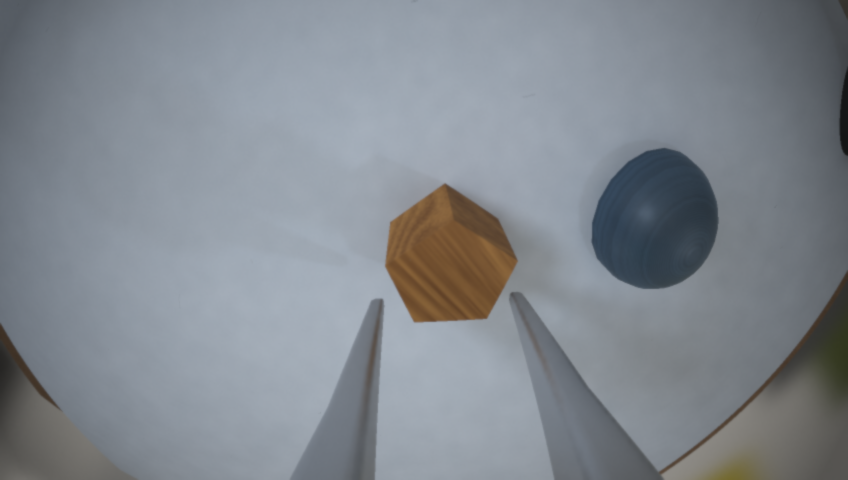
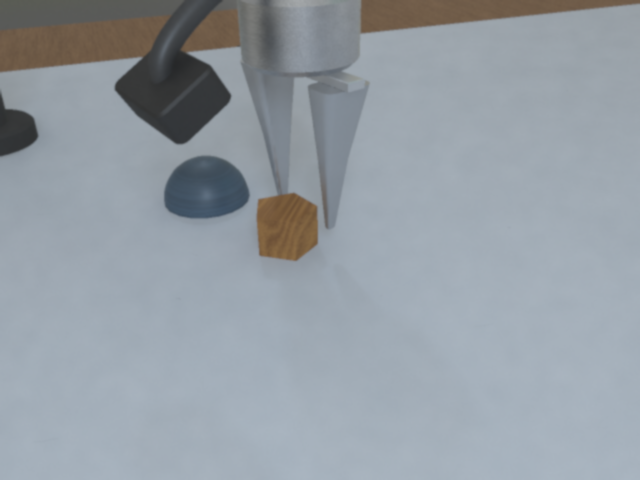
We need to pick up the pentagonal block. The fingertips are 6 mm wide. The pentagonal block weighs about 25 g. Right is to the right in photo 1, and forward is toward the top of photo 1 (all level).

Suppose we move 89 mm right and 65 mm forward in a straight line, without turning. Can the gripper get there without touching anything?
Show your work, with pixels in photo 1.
Path of the gripper's tip: [447, 300] to [677, 154]
Height above the table: 20 mm to 20 mm
After 12 mm, a finger hits the pentagonal block at [404, 302].
Answer: No
